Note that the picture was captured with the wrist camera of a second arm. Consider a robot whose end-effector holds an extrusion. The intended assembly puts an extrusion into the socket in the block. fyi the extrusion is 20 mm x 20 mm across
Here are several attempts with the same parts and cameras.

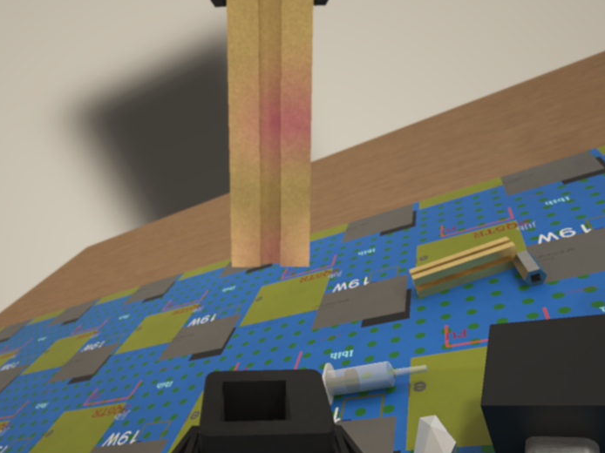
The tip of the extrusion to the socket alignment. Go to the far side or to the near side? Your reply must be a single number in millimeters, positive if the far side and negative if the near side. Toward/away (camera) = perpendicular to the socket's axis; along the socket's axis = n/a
-4.0

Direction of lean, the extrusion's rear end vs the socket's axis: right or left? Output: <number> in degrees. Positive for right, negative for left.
0

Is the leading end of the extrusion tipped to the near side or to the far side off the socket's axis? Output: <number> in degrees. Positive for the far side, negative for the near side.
-11

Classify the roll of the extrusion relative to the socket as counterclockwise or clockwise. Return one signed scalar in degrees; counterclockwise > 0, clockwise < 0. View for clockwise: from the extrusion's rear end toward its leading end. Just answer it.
-3
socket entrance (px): [255, 399]
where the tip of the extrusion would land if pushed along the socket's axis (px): [270, 392]
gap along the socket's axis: 43.4 mm

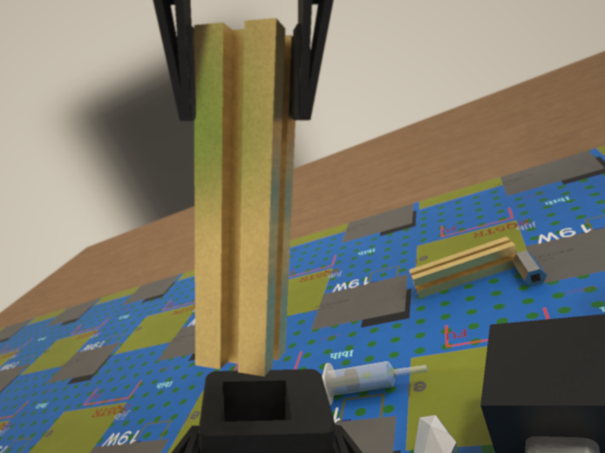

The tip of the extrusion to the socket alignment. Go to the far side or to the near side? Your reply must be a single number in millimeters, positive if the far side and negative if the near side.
3.1

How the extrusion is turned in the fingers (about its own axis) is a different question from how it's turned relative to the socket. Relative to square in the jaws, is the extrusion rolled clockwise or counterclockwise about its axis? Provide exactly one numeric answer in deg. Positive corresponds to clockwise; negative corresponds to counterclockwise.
20

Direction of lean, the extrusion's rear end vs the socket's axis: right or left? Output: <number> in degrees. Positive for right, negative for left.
2

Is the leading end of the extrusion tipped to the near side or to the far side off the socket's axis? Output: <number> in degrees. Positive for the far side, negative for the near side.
-9

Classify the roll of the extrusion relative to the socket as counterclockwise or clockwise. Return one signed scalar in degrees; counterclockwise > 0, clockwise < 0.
-21
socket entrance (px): [255, 399]
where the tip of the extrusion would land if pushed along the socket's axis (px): [243, 406]
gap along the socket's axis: 16.6 mm

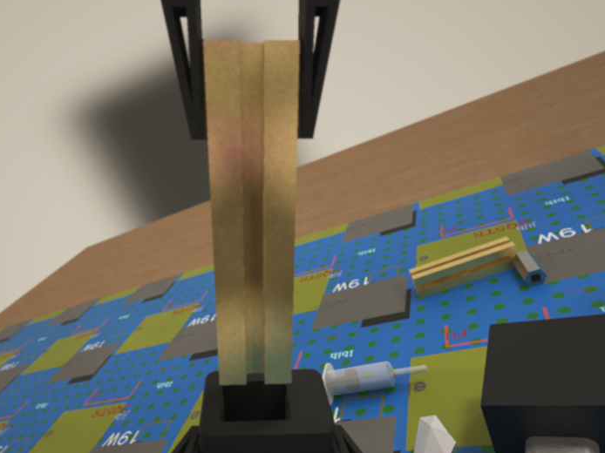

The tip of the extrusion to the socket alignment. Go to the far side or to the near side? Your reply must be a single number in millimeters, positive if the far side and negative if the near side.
0.0

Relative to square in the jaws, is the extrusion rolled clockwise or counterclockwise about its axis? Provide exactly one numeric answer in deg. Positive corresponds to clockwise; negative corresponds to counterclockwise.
0

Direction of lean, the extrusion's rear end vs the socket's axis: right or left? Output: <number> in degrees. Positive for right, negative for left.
0

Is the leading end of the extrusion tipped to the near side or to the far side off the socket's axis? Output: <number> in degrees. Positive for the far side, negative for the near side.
0

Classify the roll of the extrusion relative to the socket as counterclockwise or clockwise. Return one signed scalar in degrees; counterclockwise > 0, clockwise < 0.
0
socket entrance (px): [255, 399]
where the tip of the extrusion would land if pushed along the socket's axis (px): [255, 399]
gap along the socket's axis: 12.3 mm

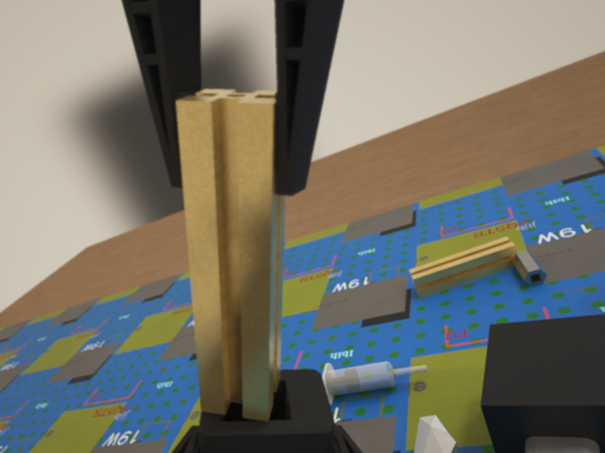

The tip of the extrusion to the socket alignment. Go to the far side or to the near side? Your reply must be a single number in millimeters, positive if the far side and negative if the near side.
-0.1

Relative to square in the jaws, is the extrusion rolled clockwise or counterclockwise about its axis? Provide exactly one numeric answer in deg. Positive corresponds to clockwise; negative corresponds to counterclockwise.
-11

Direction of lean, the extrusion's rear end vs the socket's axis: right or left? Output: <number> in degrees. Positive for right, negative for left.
0

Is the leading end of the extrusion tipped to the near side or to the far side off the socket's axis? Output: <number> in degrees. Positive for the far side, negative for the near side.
7

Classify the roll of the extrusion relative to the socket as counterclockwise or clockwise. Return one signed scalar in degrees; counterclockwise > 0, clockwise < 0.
-14
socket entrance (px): [255, 399]
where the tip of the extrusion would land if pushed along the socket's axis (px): [242, 399]
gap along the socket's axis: 2.3 mm

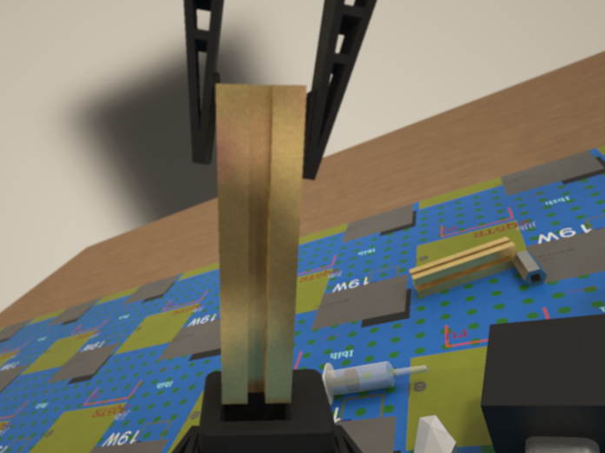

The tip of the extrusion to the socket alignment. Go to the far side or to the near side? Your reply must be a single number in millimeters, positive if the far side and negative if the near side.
-2.6

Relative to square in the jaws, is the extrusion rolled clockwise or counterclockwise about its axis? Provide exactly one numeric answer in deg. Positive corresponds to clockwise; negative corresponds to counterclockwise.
0

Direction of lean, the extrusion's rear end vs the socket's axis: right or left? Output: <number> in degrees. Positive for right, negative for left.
1

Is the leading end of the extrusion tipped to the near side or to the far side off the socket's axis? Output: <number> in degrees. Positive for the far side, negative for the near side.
0

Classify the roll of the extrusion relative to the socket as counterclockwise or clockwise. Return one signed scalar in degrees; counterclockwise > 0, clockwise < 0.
1
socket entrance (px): [255, 399]
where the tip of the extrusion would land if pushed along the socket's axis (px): [255, 394]
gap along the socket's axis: 4.0 mm

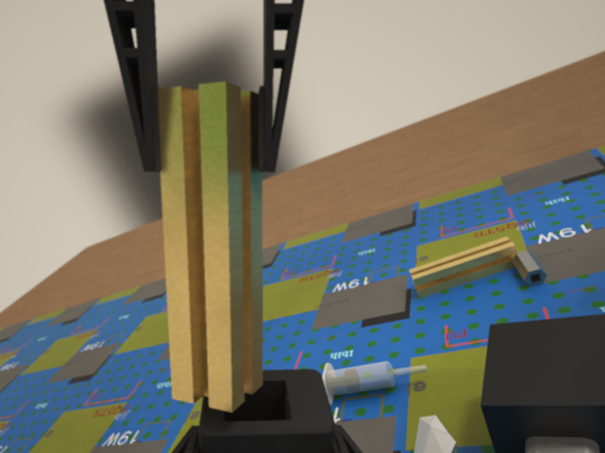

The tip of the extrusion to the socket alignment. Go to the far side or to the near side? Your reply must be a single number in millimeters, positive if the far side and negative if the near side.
0.4

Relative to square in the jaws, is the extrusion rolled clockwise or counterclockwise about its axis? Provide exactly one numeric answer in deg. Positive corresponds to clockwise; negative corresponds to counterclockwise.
27

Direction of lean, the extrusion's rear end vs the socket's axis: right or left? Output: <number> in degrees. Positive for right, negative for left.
1

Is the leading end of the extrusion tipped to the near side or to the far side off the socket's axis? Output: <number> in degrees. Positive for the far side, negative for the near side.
-9

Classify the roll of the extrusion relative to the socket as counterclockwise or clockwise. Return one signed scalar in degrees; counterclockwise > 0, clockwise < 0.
-27
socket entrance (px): [255, 399]
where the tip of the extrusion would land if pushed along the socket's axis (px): [219, 401]
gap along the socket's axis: 3.7 mm

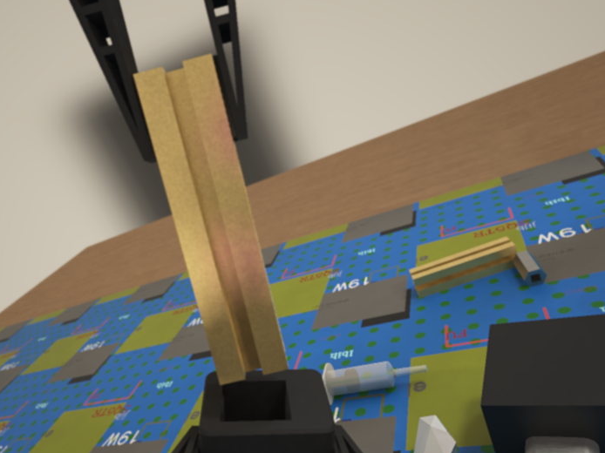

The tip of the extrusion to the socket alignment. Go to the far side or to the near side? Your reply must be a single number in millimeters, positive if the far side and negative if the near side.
-2.4

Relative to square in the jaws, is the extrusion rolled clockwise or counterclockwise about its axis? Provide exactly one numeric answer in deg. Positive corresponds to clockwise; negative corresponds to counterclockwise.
0

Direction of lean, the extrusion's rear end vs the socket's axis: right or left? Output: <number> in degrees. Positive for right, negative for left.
-13

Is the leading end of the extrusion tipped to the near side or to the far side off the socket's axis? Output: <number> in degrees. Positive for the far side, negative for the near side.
-12

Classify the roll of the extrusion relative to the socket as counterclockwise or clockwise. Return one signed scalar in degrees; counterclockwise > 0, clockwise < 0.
0
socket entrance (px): [255, 399]
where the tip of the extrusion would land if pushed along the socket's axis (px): [254, 395]
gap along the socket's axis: 10.9 mm

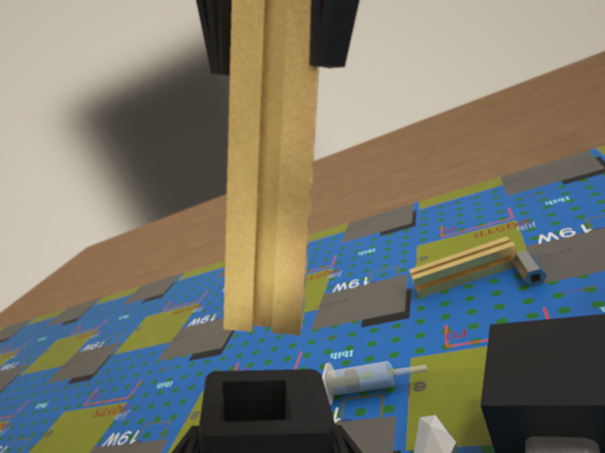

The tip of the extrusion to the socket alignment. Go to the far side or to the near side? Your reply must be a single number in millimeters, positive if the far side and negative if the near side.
3.3

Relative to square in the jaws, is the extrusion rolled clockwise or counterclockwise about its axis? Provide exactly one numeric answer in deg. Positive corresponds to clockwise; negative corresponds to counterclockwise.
-30

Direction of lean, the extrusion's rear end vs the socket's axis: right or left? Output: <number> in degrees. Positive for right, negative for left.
3

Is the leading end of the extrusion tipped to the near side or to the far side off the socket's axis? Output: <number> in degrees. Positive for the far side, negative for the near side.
-11

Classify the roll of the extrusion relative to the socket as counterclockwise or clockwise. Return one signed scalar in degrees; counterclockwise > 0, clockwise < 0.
-10
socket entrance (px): [255, 399]
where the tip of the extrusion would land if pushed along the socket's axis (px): [266, 406]
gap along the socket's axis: 28.1 mm
